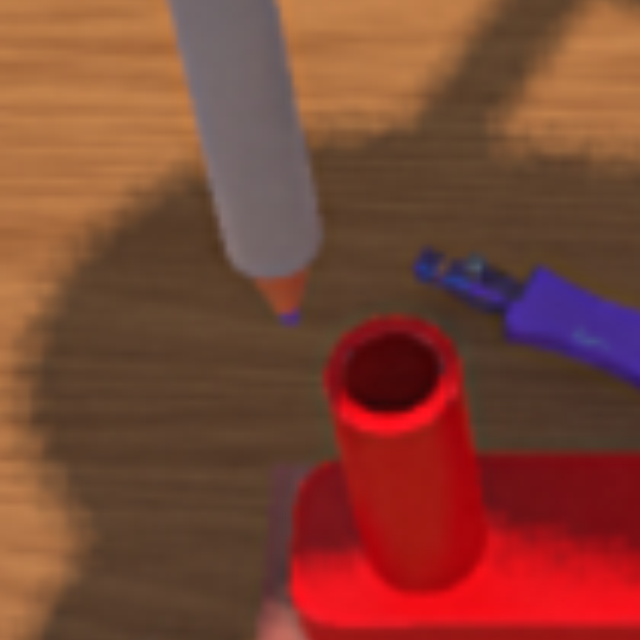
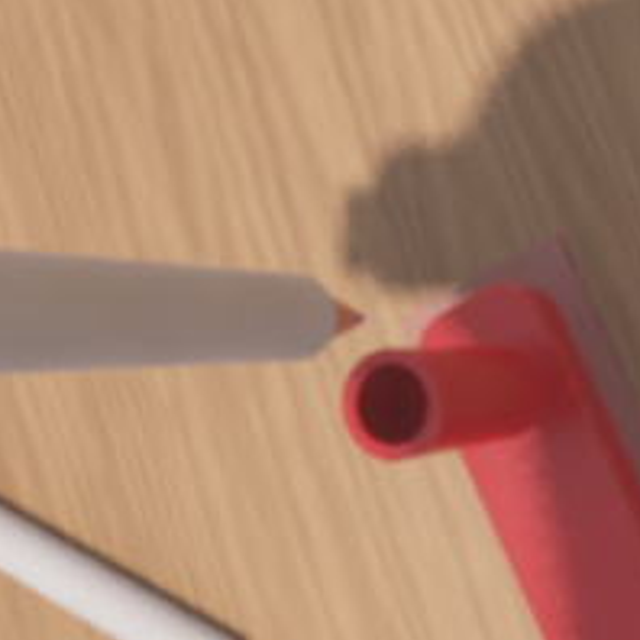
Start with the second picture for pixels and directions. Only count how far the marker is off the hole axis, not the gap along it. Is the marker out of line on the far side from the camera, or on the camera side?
On the far side from the camera, 1.6 mm.
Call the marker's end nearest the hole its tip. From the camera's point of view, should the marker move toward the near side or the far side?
Toward the near side.
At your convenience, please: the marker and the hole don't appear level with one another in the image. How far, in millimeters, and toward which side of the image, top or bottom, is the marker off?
Toward the top, 15.9 mm
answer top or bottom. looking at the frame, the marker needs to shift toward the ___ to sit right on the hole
bottom
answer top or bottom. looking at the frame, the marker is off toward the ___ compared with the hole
top
